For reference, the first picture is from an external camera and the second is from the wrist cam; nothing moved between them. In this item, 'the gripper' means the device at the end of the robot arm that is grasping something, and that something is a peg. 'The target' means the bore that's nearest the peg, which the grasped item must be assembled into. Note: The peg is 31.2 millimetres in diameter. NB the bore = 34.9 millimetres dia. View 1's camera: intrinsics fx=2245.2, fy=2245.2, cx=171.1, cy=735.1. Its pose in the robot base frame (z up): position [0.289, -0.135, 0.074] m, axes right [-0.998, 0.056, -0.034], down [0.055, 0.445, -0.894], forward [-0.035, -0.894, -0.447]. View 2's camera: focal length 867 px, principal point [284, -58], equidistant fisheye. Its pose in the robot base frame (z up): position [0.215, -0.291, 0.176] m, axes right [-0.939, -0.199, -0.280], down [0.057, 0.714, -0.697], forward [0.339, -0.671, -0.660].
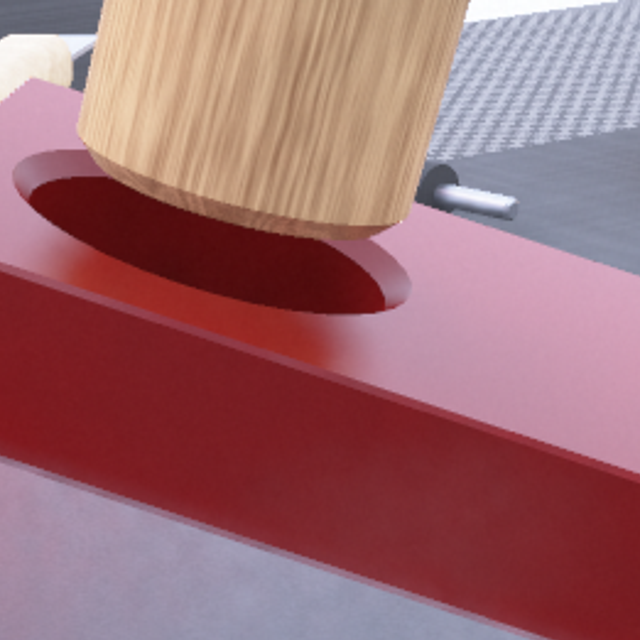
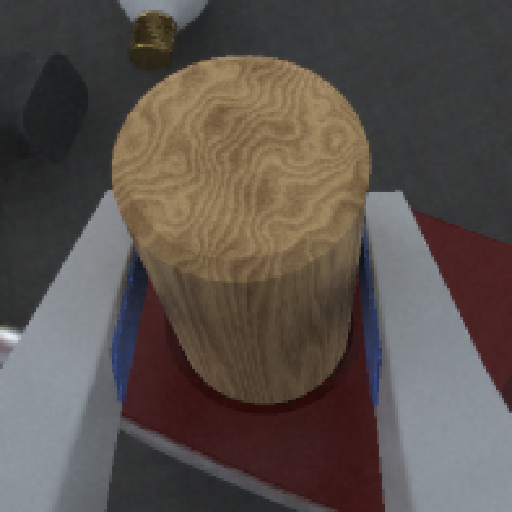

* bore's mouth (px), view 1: [214, 227]
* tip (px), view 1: [238, 189]
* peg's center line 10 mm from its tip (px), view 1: [266, 80]
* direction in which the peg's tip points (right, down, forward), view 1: [-0.23, 0.87, 0.43]
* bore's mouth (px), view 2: [264, 317]
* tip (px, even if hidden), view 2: [265, 327]
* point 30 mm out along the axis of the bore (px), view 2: [261, 273]
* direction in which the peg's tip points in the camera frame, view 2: [0.03, 0.68, 0.74]
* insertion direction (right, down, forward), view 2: [0.00, 0.63, 0.78]
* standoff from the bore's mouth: 4.9 mm
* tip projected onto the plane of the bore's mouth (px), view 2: [265, 332]
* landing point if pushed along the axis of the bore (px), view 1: [224, 239]
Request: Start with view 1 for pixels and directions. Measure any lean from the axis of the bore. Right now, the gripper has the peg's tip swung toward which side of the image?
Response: Right
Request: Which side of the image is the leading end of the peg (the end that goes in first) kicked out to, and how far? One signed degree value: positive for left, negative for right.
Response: -3°
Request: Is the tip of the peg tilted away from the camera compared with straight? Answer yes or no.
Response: no
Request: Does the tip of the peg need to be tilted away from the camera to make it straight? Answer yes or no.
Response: yes
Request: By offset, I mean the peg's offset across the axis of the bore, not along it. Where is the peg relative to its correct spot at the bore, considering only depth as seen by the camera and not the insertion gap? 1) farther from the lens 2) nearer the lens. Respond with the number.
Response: 2
